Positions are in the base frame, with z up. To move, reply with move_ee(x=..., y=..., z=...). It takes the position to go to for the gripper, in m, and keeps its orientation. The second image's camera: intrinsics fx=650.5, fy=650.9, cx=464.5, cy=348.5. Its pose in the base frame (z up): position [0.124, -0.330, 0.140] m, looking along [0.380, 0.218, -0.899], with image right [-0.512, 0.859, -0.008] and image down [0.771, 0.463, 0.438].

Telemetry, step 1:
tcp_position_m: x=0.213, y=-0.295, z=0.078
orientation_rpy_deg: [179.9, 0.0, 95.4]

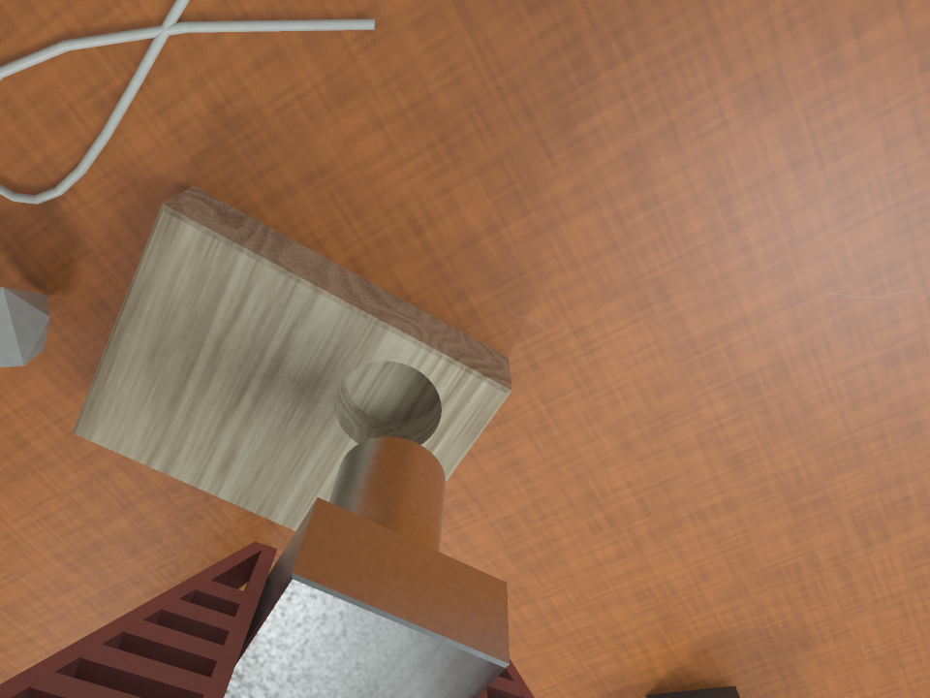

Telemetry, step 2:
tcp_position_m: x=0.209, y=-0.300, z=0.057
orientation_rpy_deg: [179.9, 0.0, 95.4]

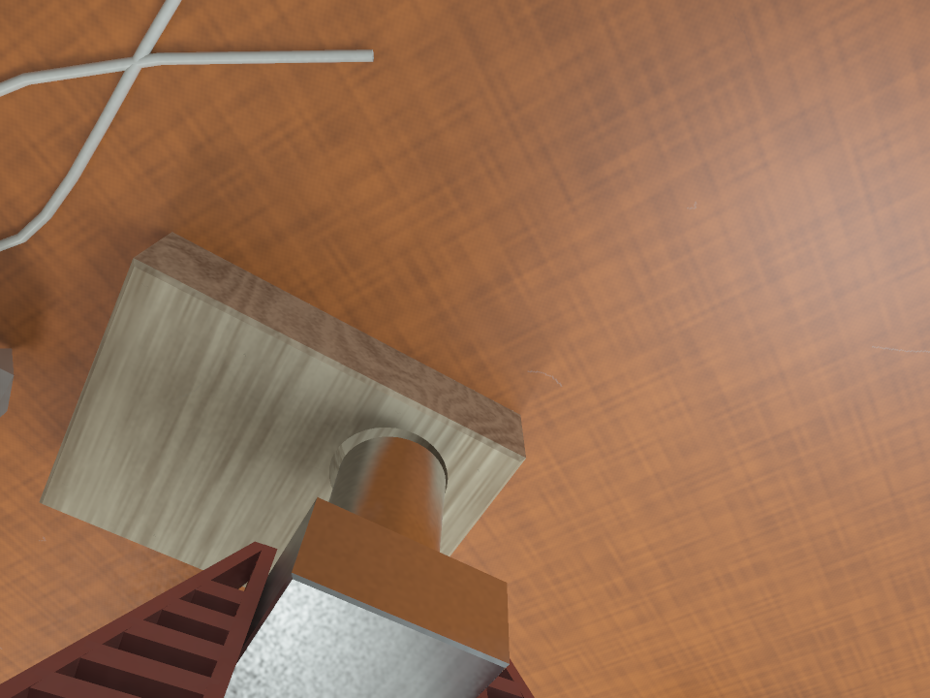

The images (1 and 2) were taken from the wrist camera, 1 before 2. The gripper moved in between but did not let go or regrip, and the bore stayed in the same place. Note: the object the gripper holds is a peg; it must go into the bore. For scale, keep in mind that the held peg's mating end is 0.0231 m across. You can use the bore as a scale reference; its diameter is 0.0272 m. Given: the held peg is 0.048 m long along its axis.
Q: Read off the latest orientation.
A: [179.9, 0.0, 95.4]
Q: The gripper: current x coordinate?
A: 0.209
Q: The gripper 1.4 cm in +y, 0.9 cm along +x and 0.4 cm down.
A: move_ee(x=0.218, y=-0.286, z=0.053)
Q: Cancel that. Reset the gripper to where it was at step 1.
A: move_ee(x=0.213, y=-0.295, z=0.078)
